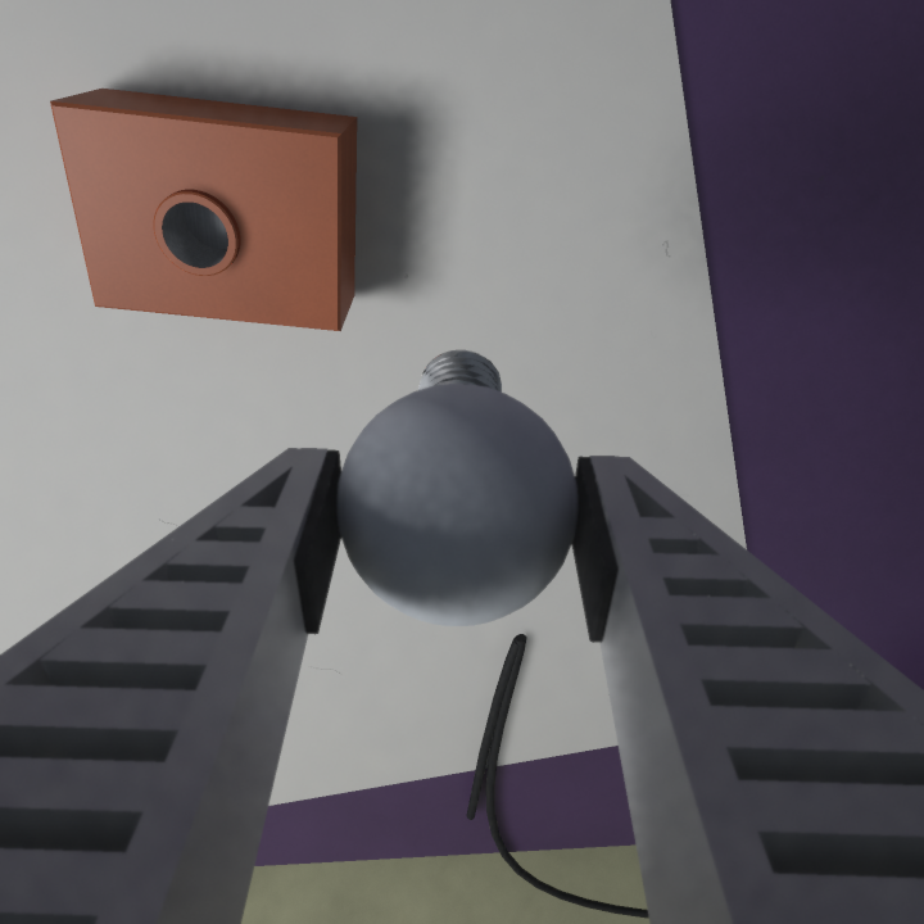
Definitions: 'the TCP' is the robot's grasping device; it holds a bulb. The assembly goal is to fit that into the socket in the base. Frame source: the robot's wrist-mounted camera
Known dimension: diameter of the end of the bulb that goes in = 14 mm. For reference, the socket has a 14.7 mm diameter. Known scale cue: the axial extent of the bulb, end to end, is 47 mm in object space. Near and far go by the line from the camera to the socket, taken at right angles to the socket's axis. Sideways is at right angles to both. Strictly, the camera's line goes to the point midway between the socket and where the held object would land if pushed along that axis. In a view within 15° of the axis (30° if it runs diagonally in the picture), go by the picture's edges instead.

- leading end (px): [460, 385]
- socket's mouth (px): [195, 235]
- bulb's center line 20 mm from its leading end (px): [458, 451]
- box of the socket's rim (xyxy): [161, 201, 228, 268]
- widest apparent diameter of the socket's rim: 73 px
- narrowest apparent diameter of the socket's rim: 58 px
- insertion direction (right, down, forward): [0.02, -0.57, 0.82]
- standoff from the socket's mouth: 50.4 mm
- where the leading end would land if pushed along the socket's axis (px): [463, 280]
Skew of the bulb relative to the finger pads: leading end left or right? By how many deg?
0°
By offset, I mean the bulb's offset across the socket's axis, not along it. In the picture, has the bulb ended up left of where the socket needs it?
No
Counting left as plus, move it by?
56.0 mm
